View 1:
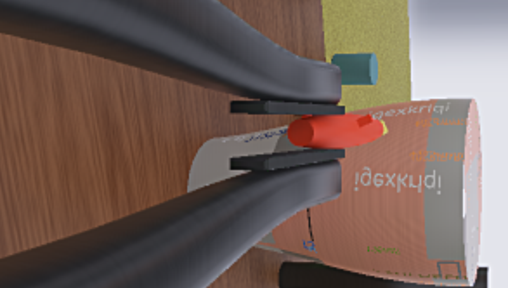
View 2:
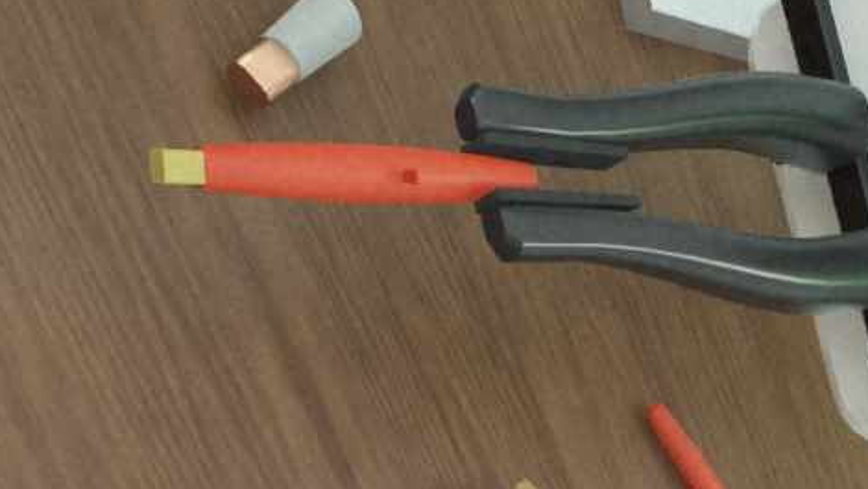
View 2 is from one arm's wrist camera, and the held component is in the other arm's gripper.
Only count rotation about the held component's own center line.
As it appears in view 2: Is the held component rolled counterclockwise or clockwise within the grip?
Clockwise

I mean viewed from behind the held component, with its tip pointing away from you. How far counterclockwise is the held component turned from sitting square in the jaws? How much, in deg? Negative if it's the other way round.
24

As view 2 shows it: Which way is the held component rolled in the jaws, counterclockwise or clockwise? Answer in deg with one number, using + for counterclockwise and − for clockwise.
-24

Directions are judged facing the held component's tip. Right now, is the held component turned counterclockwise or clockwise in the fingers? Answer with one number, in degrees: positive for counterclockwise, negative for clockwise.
-24

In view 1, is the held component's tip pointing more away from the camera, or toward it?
Away
